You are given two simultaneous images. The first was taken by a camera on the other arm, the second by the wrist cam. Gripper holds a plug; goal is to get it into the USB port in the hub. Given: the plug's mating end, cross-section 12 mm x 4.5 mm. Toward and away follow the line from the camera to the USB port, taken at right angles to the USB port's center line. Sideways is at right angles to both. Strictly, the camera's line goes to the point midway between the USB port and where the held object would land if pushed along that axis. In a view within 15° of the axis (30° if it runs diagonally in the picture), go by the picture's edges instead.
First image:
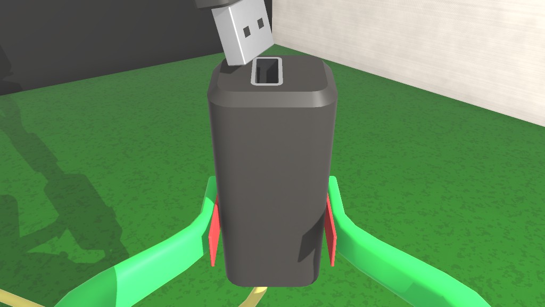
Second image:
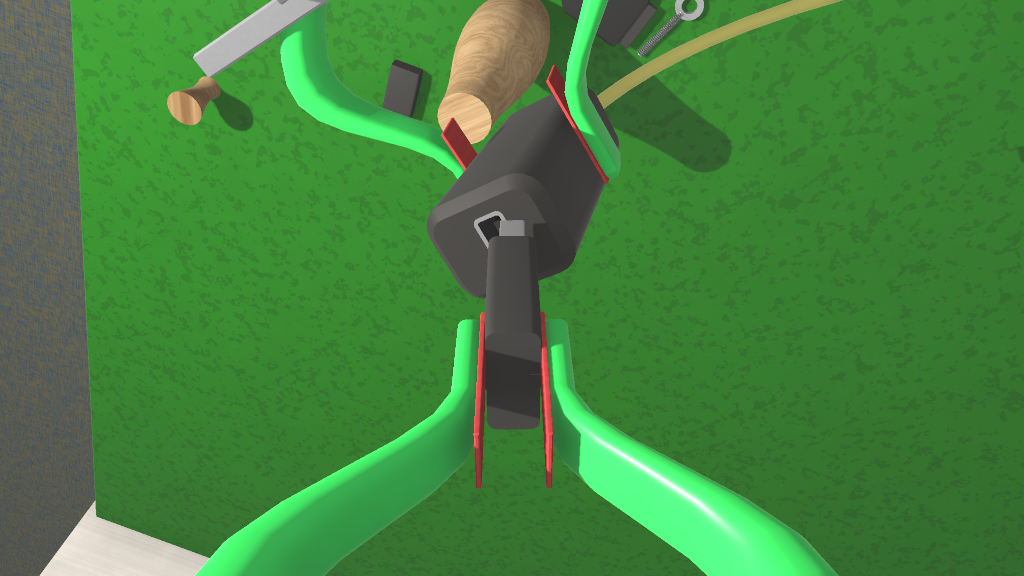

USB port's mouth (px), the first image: (267, 70)
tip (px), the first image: (252, 55)
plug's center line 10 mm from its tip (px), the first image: (239, 7)
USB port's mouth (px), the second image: (503, 245)
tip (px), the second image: (512, 248)
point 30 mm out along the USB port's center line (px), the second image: (453, 330)
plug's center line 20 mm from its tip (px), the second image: (512, 303)
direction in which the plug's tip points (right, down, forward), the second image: [0.00, -0.50, 0.86]
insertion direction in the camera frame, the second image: [0.26, -0.50, 0.82]
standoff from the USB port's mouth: 4 mm
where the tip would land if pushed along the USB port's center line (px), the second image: (516, 240)
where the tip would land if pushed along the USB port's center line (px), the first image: (252, 70)

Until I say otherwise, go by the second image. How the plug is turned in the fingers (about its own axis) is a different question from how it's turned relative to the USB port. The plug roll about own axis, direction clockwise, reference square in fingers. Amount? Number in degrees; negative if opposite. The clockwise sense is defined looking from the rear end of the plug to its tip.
0

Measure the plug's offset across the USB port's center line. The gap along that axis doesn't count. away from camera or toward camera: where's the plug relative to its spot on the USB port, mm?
toward camera, 3 mm

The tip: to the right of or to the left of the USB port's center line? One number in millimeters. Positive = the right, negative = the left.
2

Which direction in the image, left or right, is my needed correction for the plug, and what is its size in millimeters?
Left, 2 mm

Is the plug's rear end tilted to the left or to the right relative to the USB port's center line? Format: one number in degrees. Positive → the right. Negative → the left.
13

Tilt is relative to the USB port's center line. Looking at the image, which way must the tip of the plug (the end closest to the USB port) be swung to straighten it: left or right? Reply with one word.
right

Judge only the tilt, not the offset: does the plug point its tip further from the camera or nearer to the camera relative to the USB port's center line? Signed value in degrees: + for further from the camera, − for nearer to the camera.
8

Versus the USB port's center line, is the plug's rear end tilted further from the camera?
no

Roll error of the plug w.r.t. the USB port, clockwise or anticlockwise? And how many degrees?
30° clockwise

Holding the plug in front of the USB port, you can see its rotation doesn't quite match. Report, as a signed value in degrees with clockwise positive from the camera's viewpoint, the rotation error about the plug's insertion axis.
+30 degrees

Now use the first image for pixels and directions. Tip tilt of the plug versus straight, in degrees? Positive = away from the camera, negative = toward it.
-7°
